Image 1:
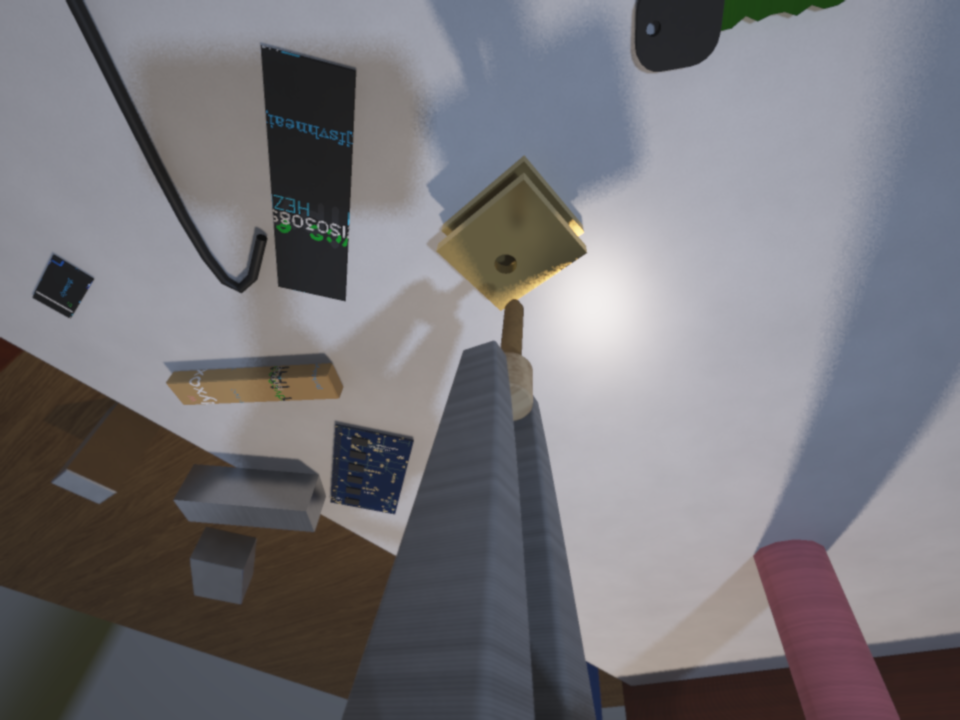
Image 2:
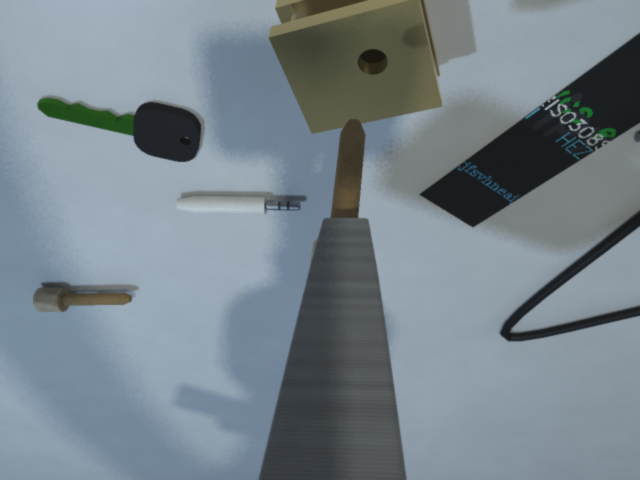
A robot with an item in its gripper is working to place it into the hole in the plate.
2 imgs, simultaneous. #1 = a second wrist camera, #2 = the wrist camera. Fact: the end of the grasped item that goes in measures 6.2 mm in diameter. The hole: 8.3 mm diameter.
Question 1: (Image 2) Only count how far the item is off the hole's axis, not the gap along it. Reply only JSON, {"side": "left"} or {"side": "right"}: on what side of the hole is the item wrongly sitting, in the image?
{"side": "left"}
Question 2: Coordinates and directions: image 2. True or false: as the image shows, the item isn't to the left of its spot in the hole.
False
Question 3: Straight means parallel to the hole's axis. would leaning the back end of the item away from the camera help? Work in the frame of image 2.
no
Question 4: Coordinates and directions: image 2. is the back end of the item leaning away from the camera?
yes
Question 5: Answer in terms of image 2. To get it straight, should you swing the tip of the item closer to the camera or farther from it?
farther
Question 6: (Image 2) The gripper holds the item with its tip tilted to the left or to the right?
The tip is tilted to the right.
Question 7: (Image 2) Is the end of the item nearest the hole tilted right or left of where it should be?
right
